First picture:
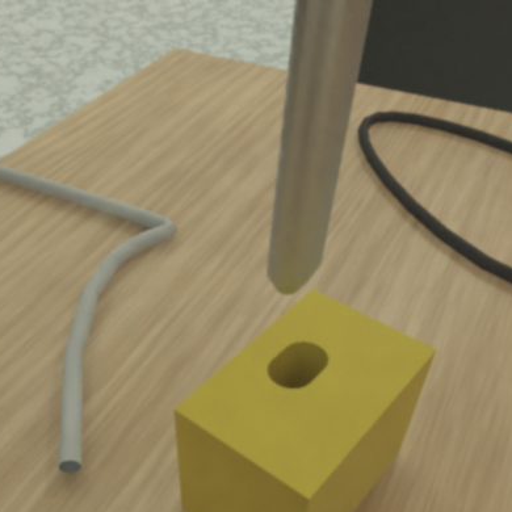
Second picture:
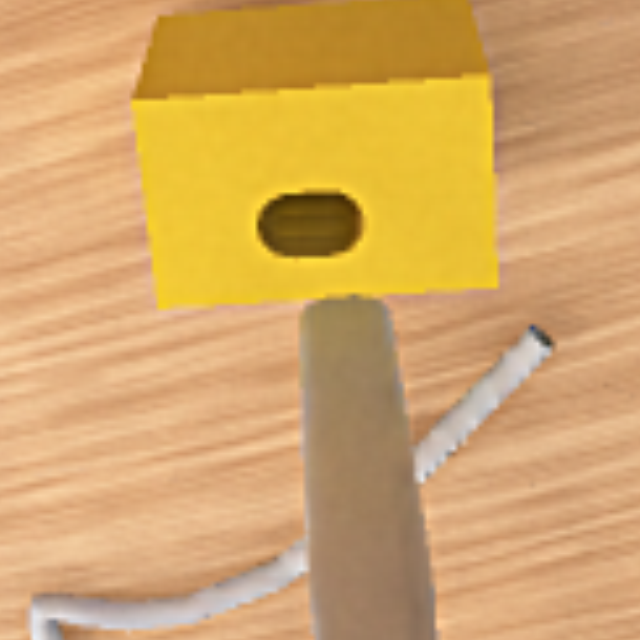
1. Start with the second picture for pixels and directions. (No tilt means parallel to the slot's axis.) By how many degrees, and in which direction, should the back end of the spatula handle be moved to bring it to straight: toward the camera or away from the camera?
3.4°, away from the camera

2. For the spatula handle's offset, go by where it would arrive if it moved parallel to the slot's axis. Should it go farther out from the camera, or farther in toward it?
Farther in toward the camera, 0.8 mm.

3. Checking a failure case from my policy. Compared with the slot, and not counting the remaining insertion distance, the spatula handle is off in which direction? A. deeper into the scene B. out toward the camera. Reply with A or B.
A

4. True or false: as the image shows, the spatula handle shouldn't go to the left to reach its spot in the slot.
False

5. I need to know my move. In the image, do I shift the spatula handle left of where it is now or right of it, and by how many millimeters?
Left of it, 4.4 mm

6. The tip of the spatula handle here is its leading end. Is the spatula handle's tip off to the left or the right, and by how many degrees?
The left, 2.0°

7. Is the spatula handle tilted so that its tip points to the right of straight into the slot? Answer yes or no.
no

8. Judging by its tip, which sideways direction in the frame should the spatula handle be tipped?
Right
